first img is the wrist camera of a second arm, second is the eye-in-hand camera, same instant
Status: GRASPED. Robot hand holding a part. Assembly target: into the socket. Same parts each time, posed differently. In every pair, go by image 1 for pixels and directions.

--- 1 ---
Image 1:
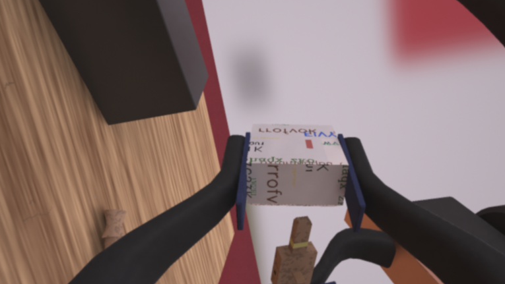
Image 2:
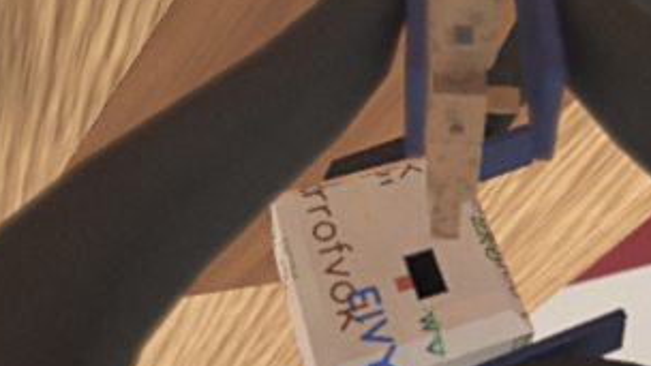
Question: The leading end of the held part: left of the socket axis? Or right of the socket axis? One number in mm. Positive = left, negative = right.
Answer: 0
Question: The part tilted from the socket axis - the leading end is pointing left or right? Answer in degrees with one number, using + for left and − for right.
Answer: -6

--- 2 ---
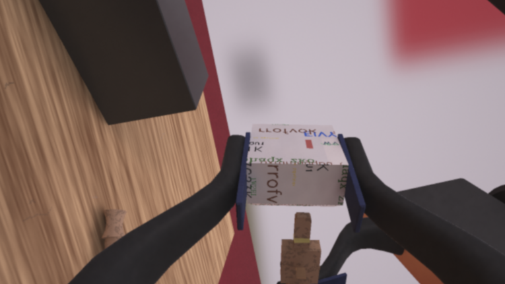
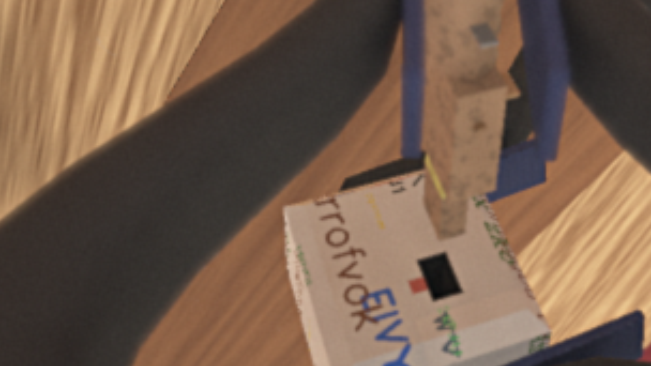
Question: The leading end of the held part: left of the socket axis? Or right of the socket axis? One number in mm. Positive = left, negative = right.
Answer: 0
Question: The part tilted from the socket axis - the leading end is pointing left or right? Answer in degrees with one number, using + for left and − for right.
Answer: 0
